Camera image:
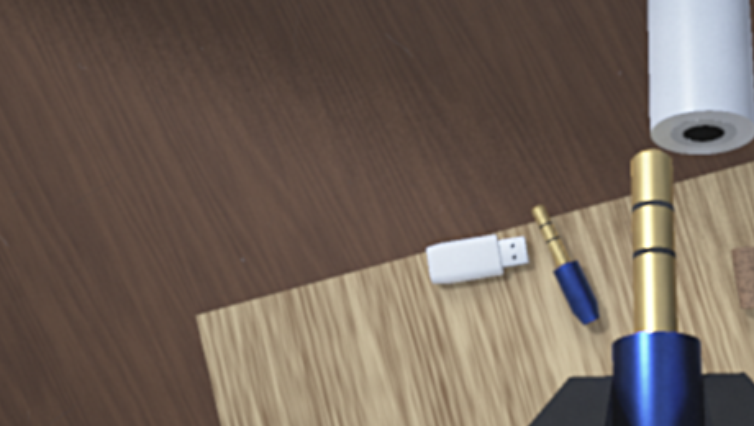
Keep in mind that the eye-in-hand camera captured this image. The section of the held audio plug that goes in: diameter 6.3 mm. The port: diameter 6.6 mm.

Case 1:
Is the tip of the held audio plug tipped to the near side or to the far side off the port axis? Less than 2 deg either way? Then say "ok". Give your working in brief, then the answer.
Tip at (651, 156)
30 mm back along its center line: (656, 344)
If it were straight, that would be at (655, 349)
The difference has a component of 3.9 px to the near side
At about 1.05 px/mm, that's 3.9 / 1.05 = 3.7 mm
Its rear end leans asin(3.7 / 30) = 7° that way, so its tip points to the far side
Answer: far side
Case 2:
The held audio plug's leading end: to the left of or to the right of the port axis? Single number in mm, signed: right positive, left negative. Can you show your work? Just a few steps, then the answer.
Tip at (651, 156), port at (703, 133)
Gap along the axis ≈ 2.7 mm
Pushed straight in, it lands at (651, 140)
Its miss has a component of 52.4 px left
Scale that way ≈ 6.46 px/mm
Offset = 52.4 / 6.46 = 8.1 mm
Answer: -8.1
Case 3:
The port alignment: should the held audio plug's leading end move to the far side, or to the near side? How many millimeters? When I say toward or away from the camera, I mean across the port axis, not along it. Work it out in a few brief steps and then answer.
Tip at (651, 156), port at (703, 133)
Gap along the axis ≈ 2.7 mm
Pushed straight in, it lands at (651, 140)
Its miss has a component of 5.3 px to the far side
Scale that way ≈ 2.64 px/mm
Offset = 5.3 / 2.64 = 2.0 mm
Answer: near side, 2.0 mm
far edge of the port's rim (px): (703, 142)
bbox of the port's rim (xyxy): [682, 124, 724, 142]
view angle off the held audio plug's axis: 60 deg
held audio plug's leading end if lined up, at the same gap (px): (704, 149)
